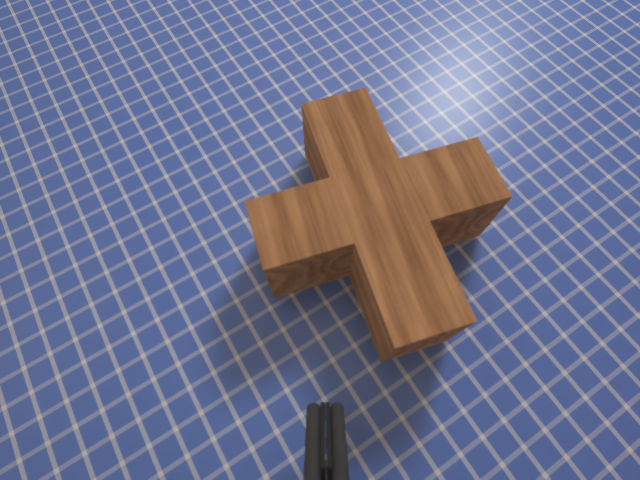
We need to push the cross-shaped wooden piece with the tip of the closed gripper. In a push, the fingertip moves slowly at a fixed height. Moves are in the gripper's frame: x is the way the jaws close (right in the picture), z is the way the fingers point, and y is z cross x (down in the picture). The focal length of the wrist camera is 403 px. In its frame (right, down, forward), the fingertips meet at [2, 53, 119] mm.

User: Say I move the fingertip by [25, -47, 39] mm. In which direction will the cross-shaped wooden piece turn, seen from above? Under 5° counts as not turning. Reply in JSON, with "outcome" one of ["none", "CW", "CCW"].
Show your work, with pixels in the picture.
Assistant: The push goes from [325, 421] to [392, 230].
In the picture, it goes mostly up.
The center of mass is at [373, 220].
The push's line passes right of the center of mass.
Pushing up, right of the center of mass, turns it counterclockwise.
Answer: {"outcome": "CCW"}
